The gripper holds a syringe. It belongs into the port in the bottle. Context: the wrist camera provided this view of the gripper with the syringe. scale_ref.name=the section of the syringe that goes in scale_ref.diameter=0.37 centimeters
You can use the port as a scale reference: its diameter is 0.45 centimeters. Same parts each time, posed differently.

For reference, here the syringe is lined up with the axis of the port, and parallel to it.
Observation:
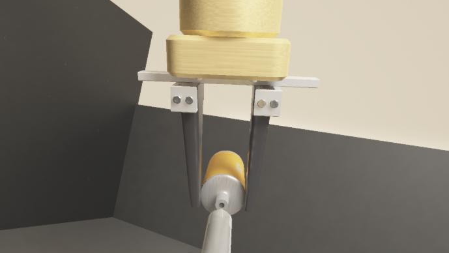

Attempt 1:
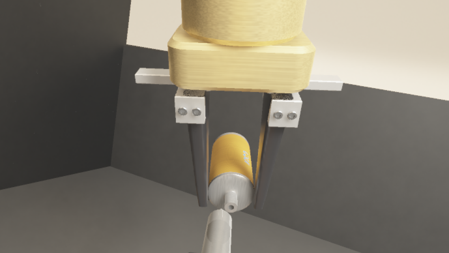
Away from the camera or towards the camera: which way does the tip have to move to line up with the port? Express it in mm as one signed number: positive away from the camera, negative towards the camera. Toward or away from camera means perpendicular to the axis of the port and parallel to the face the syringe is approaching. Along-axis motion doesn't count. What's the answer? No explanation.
-0.9
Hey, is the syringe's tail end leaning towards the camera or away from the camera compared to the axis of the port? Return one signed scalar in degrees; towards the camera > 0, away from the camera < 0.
13.1
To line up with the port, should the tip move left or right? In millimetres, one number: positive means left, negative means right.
-7.4
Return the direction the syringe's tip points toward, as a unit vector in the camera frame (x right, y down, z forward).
[0.06, -0.31, 0.95]
